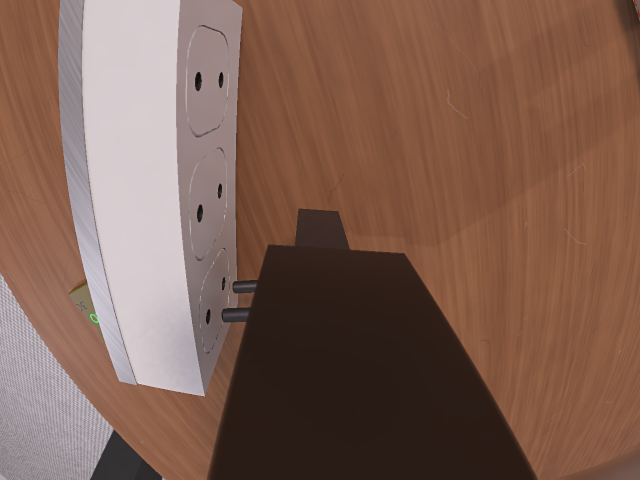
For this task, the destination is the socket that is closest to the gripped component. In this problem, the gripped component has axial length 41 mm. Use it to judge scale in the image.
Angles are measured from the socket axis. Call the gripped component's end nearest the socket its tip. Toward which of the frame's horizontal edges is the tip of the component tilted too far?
Toward the bottom edge
